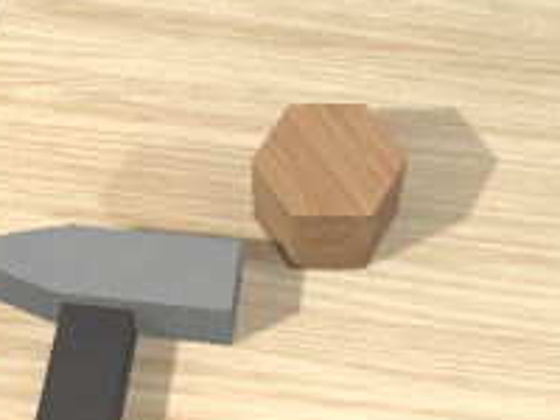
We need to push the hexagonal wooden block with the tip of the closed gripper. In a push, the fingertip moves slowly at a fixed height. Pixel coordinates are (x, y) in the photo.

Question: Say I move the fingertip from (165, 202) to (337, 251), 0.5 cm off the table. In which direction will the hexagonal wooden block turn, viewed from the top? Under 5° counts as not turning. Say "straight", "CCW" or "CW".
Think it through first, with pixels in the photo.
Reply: In the photo, it goes mostly right.
The center of mass is at (327, 187). Projected to the push's height, it's at (325, 208).
The push's line passes below the center of mass.
Pushing right, below the center of mass, turns it counterclockwise.
Answer: CCW
